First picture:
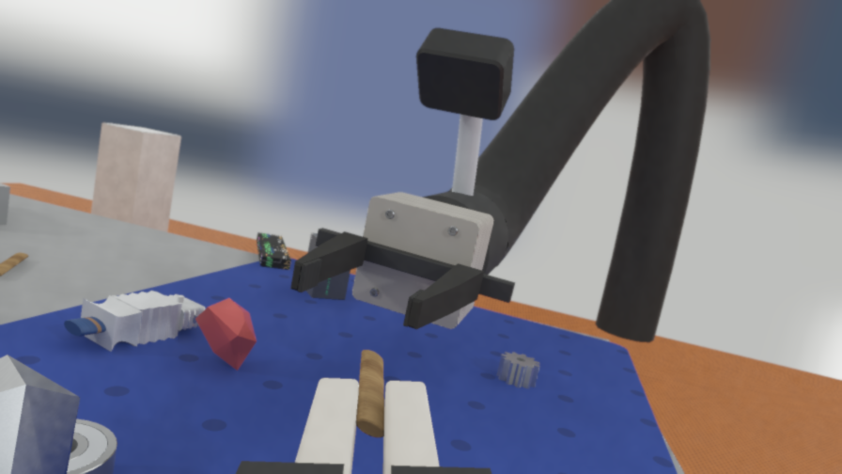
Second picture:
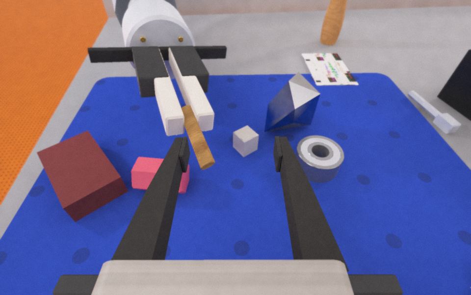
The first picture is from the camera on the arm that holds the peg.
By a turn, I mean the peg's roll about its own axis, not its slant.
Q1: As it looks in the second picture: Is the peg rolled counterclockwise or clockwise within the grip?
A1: Counterclockwise

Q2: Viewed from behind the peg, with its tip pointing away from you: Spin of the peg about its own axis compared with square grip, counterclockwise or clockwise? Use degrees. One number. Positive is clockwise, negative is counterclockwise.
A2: 27

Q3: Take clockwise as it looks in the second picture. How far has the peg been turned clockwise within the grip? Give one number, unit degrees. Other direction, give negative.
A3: -27

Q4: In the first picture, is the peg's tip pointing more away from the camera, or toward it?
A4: Away
